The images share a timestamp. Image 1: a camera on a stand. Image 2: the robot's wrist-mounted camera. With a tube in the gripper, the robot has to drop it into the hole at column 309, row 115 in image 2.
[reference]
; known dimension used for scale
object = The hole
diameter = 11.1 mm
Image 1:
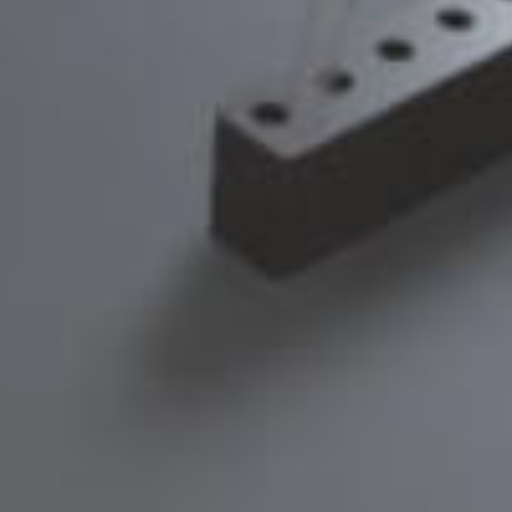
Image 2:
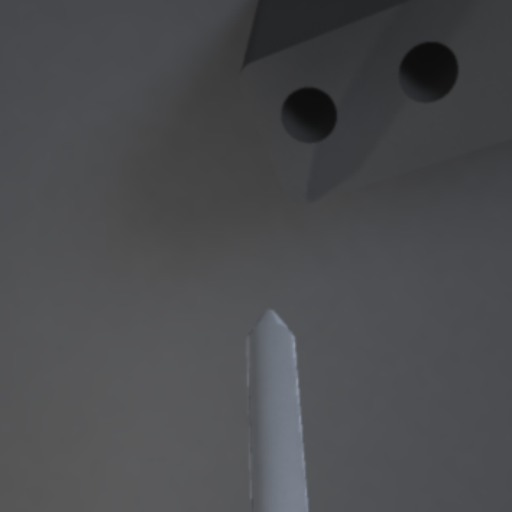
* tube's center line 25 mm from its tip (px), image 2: (273, 394)
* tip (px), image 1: (298, 142)
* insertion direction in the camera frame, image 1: [0.03, 0.80, 0.59]
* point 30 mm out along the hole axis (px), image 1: (276, 23)
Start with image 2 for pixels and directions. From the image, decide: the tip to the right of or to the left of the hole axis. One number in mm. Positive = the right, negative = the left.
-2.6
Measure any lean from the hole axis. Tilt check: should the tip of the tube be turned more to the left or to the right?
right
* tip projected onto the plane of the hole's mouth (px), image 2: (275, 266)
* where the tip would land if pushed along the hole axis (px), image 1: (294, 195)
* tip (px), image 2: (269, 314)
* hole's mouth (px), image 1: (270, 114)
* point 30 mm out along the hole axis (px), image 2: (298, 198)
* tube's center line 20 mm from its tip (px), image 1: (313, 78)
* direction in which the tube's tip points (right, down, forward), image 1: [-0.09, 0.81, 0.58]
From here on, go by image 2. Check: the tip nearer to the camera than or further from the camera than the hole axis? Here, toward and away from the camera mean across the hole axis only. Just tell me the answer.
further
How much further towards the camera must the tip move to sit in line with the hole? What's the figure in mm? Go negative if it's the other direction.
35.6
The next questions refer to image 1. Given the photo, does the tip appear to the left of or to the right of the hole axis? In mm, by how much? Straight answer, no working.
7.9 mm right
